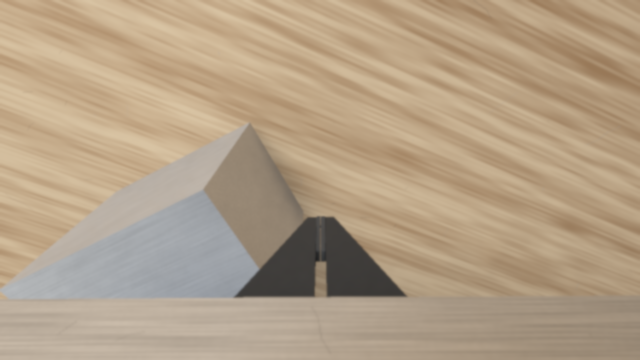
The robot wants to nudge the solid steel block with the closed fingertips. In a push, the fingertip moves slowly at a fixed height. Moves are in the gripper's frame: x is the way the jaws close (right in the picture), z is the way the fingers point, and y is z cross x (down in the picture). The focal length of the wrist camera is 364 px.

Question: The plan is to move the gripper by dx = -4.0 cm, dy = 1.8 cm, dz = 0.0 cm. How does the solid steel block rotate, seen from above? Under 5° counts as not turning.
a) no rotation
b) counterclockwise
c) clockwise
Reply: a

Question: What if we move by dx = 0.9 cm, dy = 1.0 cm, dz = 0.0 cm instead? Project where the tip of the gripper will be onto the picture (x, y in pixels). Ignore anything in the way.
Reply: (347, 246)

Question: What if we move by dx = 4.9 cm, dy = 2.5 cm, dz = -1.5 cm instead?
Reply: (476, 313)
